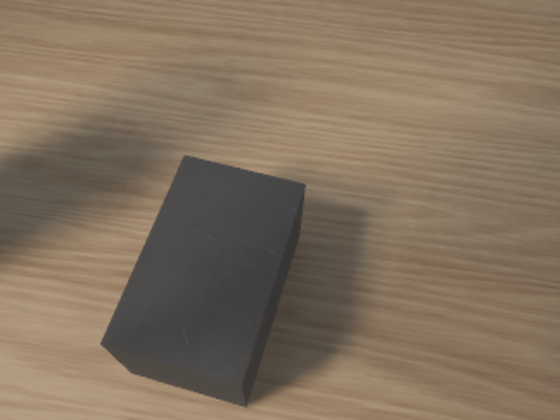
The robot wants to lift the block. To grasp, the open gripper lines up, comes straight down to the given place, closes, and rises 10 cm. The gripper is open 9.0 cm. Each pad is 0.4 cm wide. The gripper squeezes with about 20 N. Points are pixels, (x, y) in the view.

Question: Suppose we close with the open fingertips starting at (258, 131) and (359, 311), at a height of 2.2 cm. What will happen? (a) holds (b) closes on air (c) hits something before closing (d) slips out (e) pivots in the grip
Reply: d
